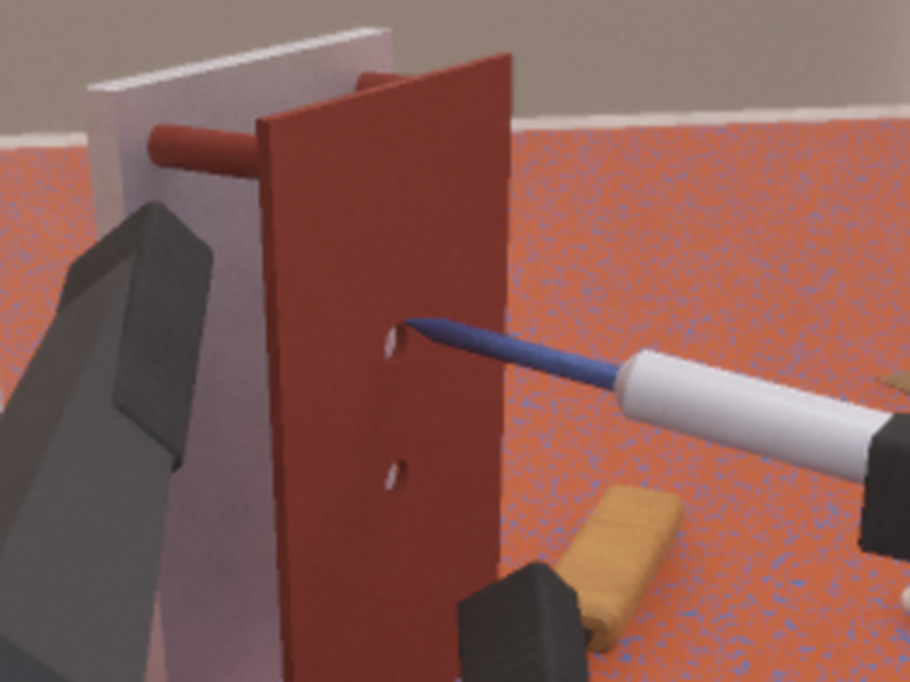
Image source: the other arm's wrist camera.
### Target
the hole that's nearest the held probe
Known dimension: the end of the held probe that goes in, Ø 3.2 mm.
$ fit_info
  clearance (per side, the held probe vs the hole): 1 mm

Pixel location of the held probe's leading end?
[404, 321]
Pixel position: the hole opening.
[396, 343]
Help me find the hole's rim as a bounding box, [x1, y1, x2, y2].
[385, 323, 407, 363]
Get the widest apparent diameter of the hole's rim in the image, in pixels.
41 px
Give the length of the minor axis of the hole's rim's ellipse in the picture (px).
21 px
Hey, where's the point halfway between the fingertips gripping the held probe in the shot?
[903, 451]
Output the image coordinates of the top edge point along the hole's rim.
[400, 323]
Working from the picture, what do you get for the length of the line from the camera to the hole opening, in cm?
18.2 cm
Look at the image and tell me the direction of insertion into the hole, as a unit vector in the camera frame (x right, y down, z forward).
[-0.83, -0.23, 0.51]
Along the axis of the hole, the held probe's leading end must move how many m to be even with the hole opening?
0.0011 m
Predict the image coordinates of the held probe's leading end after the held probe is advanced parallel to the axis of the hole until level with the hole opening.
[396, 319]
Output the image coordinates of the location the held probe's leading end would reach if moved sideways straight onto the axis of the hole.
[403, 345]
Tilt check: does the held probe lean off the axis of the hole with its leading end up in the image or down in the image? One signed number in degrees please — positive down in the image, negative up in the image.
-4
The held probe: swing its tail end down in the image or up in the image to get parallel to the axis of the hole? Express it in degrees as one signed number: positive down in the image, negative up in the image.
-4
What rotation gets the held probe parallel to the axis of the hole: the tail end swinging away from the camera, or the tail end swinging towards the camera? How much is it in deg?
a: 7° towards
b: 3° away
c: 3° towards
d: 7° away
a
